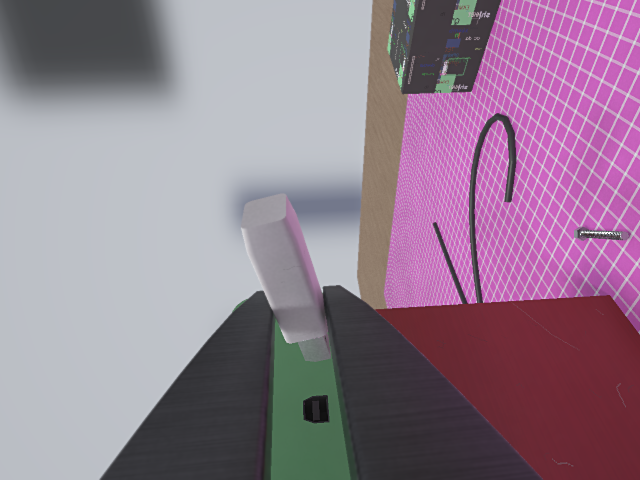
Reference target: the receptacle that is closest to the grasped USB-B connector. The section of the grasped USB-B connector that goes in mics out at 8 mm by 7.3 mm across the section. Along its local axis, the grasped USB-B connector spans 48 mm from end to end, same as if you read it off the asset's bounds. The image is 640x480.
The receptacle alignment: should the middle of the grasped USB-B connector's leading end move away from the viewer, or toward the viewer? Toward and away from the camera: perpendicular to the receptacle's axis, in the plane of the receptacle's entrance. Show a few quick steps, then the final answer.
Tip at [317, 350], receptacle at [315, 409]
Gap along the axis ≈ 30.0 mm
Pushed straight in, it lands at [319, 399]
Its miss has a component of 9.7 px away from the viewer
Scale that way ≈ 2.96 px/mm
Offset = 9.7 / 2.96 = 3.3 mm
Final answer: toward
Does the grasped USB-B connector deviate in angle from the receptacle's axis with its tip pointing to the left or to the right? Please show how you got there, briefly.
Tip at [317, 350]
30 mm back along its center line: [287, 271]
If it were straight, that would be at [315, 280]
The difference has a component of 27.6 px to the left
At about 4.21 px/mm, that's 27.6 / 4.21 = 6.6 mm
Its tail end leans asin(6.6 / 30) = 13° that way, so its tip points to the right
Final answer: right
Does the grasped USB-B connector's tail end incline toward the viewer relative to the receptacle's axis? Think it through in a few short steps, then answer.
Tip at [317, 350]
30 mm back along its center line: [287, 271]
If it were straight, that would be at [315, 280]
The difference has a component of 13.8 px away from the viewer
At about 3.13 px/mm, that's 13.8 / 3.13 = 4.4 mm
Its tail end leans asin(4.4 / 30) = 8° that way, so its tip points toward the viewer
Final answer: no
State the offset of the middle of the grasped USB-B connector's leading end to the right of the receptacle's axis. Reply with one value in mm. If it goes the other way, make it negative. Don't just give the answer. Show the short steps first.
Tip at [317, 350], receptacle at [315, 409]
Gap along the axis ≈ 30.0 mm
Pushed straight in, it lands at [319, 399]
Its miss has a component of 3.8 px to the right
Scale that way ≈ 3.02 px/mm
Offset = 3.8 / 3.02 = 1.3 mm
Final answer: 1.3
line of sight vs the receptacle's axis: 24°
